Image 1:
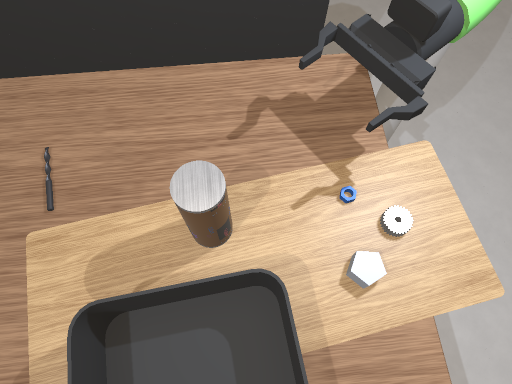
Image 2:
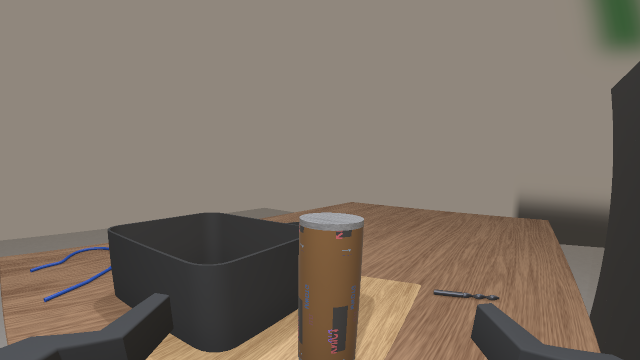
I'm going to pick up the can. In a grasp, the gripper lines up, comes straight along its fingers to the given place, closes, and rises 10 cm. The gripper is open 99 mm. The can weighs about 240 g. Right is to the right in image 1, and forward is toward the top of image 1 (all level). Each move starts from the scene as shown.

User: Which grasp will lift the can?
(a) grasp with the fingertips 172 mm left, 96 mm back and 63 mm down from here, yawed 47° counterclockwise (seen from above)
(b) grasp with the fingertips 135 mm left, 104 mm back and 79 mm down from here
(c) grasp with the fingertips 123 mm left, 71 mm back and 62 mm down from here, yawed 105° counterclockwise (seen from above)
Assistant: (b)
